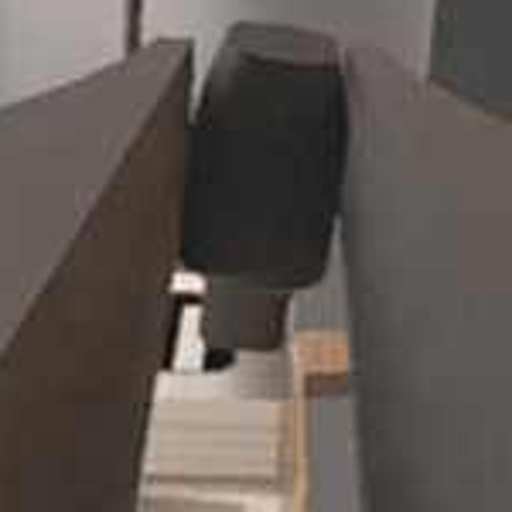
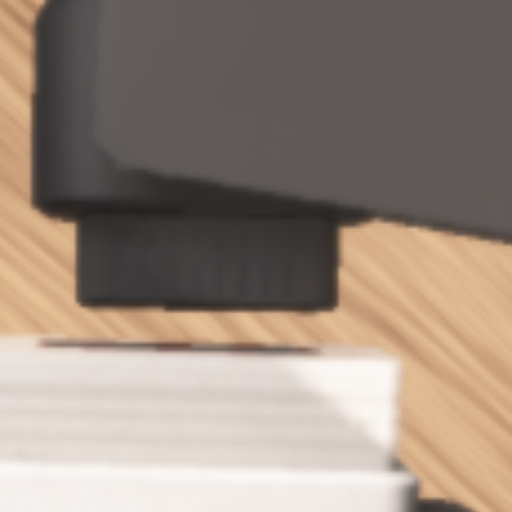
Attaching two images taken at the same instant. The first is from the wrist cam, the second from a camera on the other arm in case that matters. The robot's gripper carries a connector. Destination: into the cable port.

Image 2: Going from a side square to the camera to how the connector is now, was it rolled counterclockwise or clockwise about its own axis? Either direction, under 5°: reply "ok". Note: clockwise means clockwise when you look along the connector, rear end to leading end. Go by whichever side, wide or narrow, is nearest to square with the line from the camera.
ok
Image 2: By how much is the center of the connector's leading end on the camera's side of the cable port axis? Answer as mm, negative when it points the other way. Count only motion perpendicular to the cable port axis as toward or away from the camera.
-4.7
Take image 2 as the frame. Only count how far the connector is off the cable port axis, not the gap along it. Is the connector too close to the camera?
No.
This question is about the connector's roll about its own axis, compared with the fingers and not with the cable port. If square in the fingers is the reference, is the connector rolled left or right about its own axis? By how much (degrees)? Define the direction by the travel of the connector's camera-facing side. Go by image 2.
0°
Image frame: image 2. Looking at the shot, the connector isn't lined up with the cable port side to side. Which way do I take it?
Left
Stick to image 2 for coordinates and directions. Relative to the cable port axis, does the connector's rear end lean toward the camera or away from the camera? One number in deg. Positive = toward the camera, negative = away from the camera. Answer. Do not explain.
-6
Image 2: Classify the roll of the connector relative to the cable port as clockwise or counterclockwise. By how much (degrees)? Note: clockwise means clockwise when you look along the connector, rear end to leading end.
0°
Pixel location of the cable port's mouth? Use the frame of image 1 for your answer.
(192, 329)
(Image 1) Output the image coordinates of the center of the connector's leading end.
(242, 312)
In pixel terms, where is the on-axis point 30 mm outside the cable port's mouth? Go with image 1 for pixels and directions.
(203, 17)
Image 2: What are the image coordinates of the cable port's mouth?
(179, 347)
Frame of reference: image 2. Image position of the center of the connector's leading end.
(207, 308)
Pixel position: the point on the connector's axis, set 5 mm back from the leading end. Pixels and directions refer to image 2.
(208, 239)
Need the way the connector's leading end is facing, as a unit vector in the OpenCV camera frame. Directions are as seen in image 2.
[-0.01, 1.00, 0.08]
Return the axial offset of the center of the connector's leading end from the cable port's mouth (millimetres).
2.7 mm
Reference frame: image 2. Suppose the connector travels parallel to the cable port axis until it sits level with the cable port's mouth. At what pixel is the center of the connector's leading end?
(206, 344)
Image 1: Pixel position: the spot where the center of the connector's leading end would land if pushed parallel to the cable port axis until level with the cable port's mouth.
(241, 339)
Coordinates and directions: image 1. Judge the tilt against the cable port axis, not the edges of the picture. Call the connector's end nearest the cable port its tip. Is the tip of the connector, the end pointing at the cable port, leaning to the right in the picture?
No
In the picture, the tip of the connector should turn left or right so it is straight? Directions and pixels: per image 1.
right
